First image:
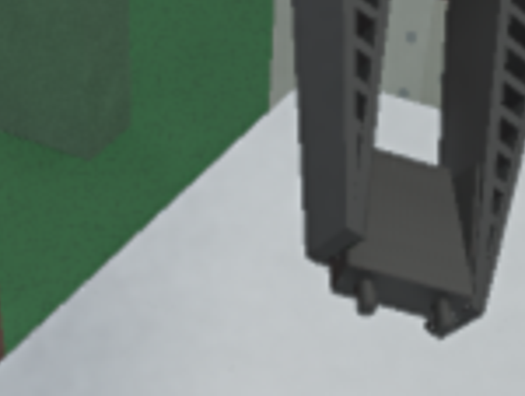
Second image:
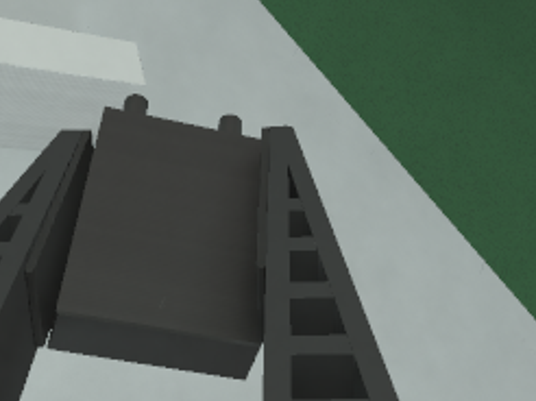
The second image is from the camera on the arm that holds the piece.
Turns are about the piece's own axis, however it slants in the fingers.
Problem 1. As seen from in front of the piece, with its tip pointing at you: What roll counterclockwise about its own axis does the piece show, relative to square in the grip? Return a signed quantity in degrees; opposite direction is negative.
17
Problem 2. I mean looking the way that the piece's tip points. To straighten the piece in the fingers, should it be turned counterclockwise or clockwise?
counterclockwise
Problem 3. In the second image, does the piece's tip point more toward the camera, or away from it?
away
